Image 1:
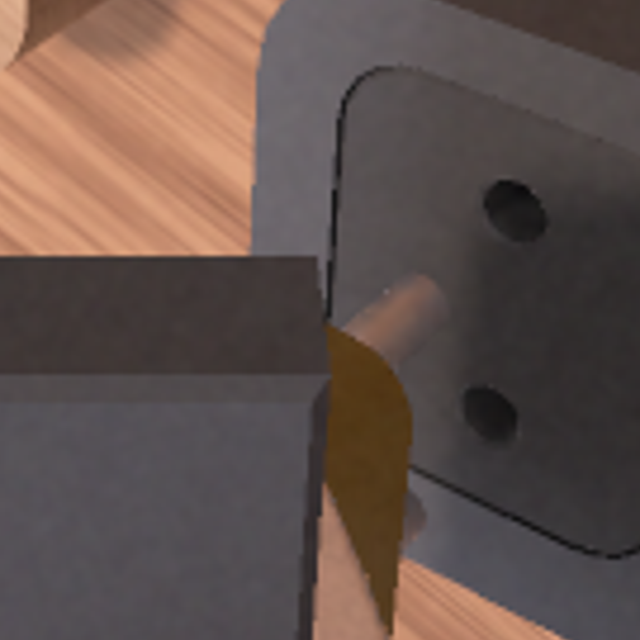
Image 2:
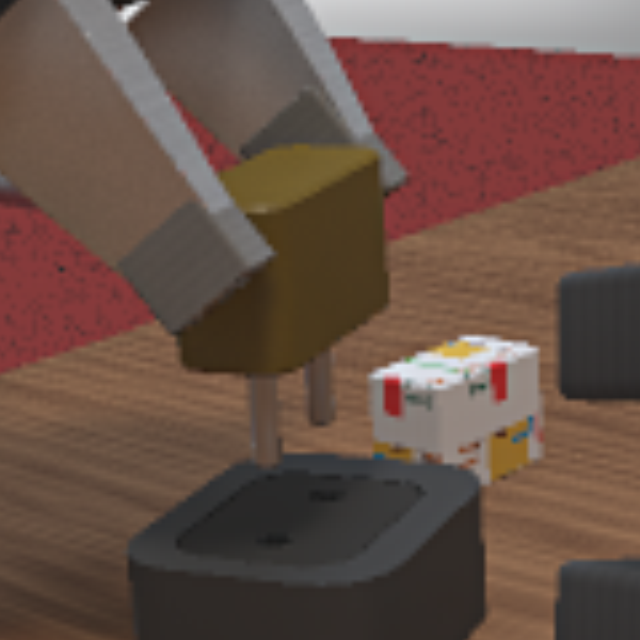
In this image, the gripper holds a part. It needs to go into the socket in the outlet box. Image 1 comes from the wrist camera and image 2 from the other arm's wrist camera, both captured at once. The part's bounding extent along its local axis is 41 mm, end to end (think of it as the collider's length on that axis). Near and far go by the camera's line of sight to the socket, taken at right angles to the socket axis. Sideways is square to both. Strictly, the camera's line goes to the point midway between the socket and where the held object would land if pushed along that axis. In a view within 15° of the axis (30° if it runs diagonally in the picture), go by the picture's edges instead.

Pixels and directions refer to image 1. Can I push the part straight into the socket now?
Yes. It's lined up and straight, so push it straight in.
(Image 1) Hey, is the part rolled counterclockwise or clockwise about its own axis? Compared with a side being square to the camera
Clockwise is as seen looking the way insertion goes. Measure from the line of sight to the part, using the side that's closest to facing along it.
Counterclockwise
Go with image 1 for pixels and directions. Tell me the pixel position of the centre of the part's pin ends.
(414, 405)
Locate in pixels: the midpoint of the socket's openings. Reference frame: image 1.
(499, 319)
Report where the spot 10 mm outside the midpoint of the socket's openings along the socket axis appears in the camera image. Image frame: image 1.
(427, 390)
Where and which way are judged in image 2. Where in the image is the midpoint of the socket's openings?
(301, 517)
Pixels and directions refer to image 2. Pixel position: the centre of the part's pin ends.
(295, 443)
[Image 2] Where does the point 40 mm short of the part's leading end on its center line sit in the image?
(276, 180)
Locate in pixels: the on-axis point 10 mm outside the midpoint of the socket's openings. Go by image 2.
(296, 454)
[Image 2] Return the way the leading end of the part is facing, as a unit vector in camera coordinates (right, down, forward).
[0.11, 0.95, 0.30]
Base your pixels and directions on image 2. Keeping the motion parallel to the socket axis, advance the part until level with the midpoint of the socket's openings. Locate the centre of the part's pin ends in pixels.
(301, 517)
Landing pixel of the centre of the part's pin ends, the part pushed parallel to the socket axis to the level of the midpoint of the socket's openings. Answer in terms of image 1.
(499, 319)
